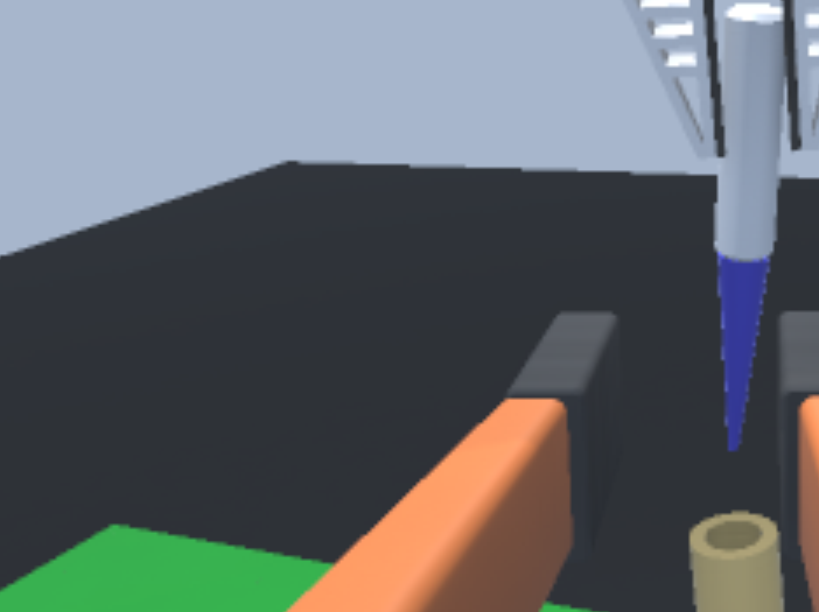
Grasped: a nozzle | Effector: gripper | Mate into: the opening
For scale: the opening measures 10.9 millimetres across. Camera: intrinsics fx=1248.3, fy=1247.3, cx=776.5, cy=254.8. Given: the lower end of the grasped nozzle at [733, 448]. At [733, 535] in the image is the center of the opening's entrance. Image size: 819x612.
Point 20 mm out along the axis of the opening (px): [725, 438]
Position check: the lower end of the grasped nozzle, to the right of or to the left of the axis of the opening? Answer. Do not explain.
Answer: Right
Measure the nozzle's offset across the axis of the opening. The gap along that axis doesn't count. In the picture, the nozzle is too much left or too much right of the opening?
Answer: Too much right
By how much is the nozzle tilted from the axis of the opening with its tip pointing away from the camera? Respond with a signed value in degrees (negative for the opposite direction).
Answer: 5
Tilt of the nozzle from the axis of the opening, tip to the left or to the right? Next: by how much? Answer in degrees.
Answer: Left, 7°
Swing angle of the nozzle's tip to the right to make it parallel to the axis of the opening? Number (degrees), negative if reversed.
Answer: 7
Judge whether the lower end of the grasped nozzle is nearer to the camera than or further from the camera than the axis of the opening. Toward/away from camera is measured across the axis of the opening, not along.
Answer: Further
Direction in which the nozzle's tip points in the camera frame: [-0.06, 0.93, 0.37]
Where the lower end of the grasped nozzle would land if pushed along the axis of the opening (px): [738, 503]
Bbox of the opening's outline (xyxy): [704, 520, 762, 550]
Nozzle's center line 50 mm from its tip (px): [746, 205]
